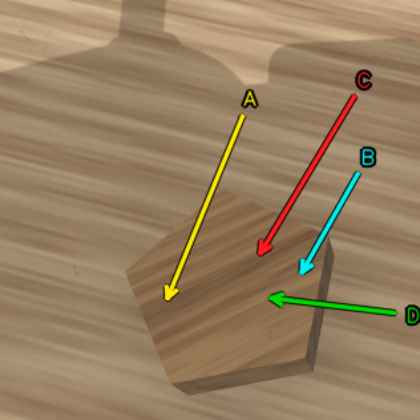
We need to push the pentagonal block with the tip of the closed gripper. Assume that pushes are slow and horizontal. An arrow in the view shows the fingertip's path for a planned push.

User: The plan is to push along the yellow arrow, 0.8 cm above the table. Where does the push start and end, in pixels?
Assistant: From [242, 115] to [167, 298]

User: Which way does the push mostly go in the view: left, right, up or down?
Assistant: down

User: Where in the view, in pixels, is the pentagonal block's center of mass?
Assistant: [237, 293]

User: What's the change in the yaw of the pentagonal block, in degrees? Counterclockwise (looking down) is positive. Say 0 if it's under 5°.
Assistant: 50
